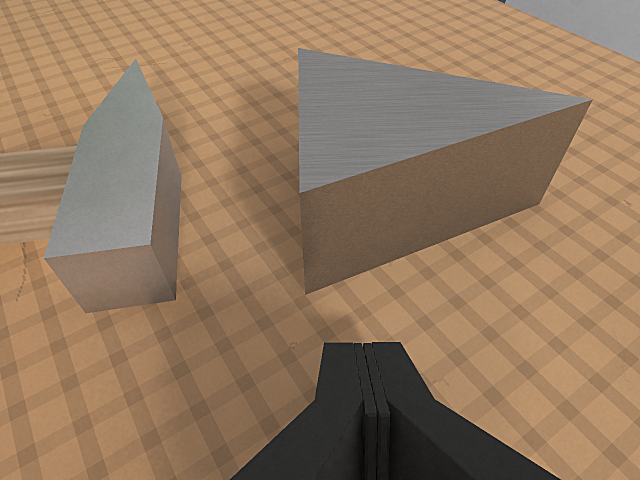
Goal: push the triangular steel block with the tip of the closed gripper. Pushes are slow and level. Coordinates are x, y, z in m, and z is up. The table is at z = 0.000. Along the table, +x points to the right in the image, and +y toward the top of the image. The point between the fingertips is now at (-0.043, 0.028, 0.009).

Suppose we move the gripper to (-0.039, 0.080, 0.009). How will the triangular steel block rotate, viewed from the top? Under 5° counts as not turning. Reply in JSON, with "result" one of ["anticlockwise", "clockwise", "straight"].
{"result": "clockwise"}

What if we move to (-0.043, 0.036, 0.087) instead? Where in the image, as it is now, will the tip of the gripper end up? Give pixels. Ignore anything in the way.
(396, 75)
